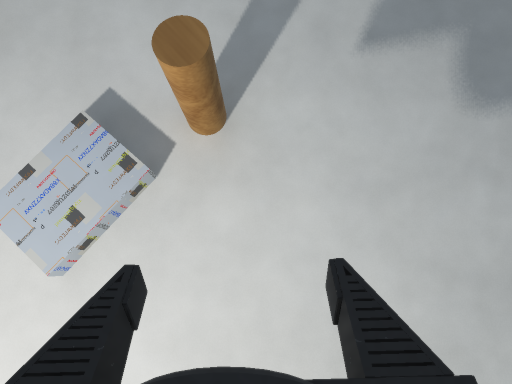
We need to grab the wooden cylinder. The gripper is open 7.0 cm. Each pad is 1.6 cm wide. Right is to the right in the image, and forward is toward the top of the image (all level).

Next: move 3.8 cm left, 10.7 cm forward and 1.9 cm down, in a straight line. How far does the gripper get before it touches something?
All the way

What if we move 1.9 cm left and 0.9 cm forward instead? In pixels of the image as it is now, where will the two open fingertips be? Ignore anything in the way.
[96, 253] and [276, 248]

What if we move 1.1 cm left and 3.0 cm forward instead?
[121, 200] and [295, 195]

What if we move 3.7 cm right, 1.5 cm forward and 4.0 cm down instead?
[246, 247] and [387, 242]

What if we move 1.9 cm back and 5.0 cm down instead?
[172, 315] and [311, 311]
